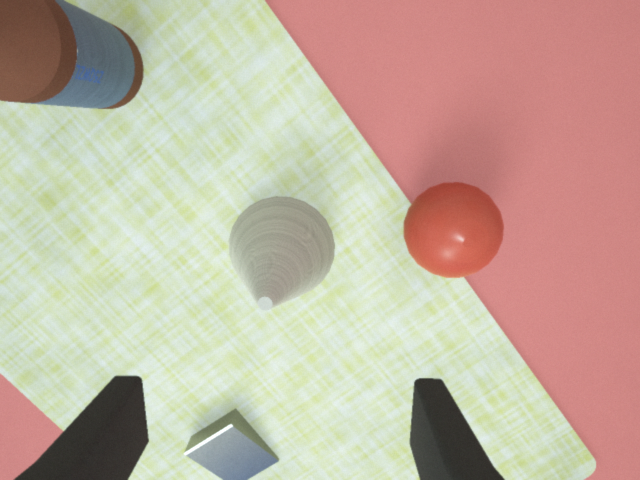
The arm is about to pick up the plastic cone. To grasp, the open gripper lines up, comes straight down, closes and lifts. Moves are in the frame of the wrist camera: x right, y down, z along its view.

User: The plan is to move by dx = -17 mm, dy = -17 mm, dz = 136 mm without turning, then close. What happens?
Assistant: It's held firmly, and lifts cleanly.
